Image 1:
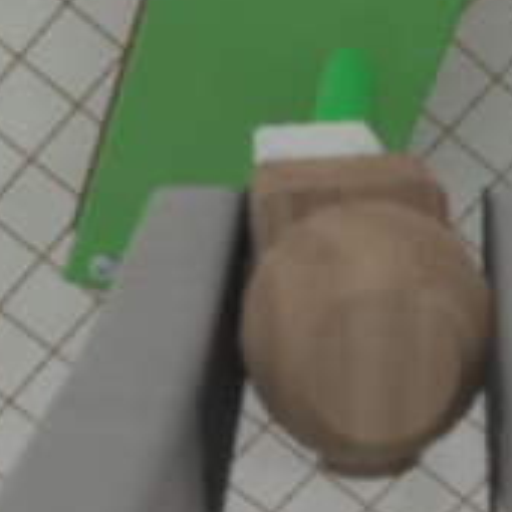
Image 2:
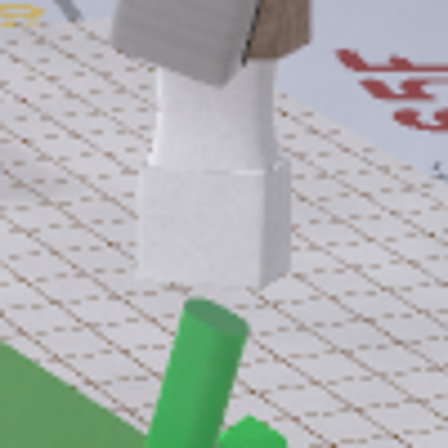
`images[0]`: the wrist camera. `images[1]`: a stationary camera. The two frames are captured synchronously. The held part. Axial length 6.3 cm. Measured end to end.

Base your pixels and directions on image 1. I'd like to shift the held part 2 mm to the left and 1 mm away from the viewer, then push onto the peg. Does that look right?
Not yet. That move goes the wrong way. Tilt the held part's rear end 7° to the left and 19° away from the viewer, pivoting on its leading end. Twist it 20° clockwise, as seen from its rear end. Shift the held part 2 mm to the right and 1 mm away from the viewer. Then push it straight on.
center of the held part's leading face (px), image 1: (313, 194)
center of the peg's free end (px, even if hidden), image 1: (332, 178)
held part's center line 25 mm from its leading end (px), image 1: (335, 247)
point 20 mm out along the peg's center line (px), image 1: (322, 267)
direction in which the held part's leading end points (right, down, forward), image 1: [-0.17, -0.15, 0.97]
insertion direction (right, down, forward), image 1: [0.00, -0.45, 0.89]
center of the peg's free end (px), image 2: (216, 316)
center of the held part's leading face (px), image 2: (213, 275)
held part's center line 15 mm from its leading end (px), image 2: (215, 161)
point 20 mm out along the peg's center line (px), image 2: (254, 181)
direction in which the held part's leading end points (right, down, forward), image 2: [-0.01, 1.00, 0.02]
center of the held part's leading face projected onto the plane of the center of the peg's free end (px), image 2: (202, 318)
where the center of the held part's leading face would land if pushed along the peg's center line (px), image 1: (317, 168)

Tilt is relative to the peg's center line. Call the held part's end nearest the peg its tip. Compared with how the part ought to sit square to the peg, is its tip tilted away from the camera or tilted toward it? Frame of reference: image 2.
Toward it
